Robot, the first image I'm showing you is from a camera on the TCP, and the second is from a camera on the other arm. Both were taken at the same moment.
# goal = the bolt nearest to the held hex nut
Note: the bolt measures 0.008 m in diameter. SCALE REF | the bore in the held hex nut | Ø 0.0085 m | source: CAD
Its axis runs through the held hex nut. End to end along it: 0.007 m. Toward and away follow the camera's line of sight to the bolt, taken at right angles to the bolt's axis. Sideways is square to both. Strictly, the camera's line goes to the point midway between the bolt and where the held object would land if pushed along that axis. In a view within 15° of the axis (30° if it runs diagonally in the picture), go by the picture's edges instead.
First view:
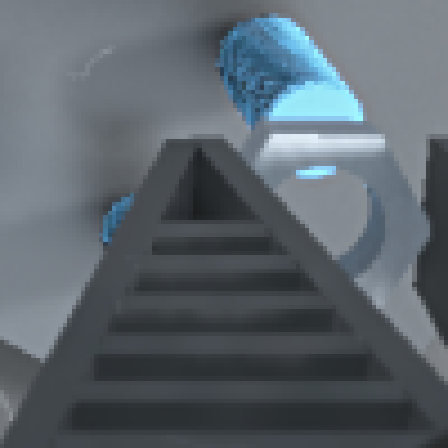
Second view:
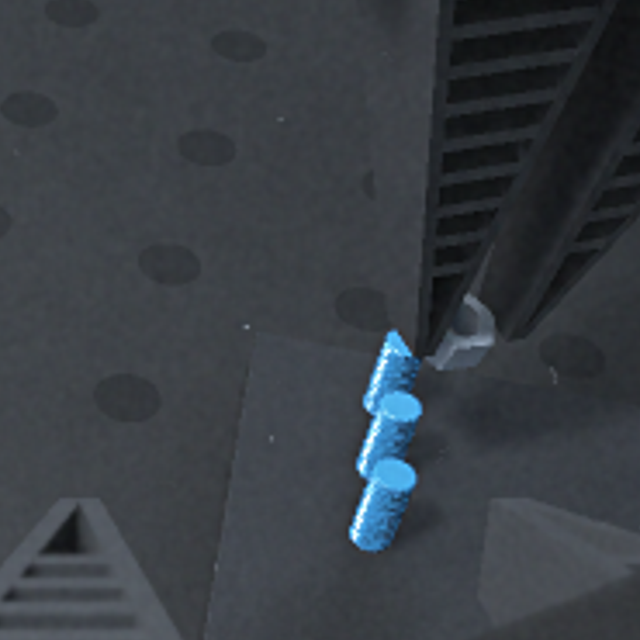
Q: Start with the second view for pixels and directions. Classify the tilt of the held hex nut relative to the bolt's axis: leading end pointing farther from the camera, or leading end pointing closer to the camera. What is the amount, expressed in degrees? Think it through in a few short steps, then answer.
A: If it were straight, the held hex nut would be seen about 49° from end-on
It's seen about 47° from end-on
Its back end leans 49 - 47 = 2° closer to the camera, so its leading end points farther from the camera
Final answer: 2° farther
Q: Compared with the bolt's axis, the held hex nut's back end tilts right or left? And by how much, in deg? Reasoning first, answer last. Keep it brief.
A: Leading end at (442, 341)
10 mm back along its center line: (467, 306)
If it were straight, that would be at (458, 300)
The difference has a component of 10.4 px right
At about 5.89 px/mm, that's 10.4 / 5.89 = 1.8 mm
Its back end leans asin(1.8 / 10) = 10° that way, so its leading end points left
Final answer: 10° right
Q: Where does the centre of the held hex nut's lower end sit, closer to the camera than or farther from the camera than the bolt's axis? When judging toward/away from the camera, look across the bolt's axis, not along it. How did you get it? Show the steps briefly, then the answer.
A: The second view: leading end at (442, 341), bolt at (401, 405)
The first view: leading end at (308, 207), bolt at (313, 130)
Let g be the gap along the axis, d the offset away from the second view's camera, and s the offset to the right in the second view
s ≈ 2.7 mm
In the second view it looks 13.1 mm out along the axis: 0.73 g + 0.68 d = 13.1
In the first view it looks -3.3 mm across the axis (right is positive): -0.98 d - 0.22 s = -3.3
Solving: g = 15.4 mm, d = 2.8 mm
Final answer: Farther
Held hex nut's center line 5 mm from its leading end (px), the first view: (318, 222)
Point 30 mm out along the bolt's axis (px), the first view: (419, 281)
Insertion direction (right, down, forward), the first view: [0.00, -0.35, 0.94]
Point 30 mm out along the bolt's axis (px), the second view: (446, 286)
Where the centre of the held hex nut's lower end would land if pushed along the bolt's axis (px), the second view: (419, 400)
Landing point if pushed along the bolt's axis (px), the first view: (262, 135)
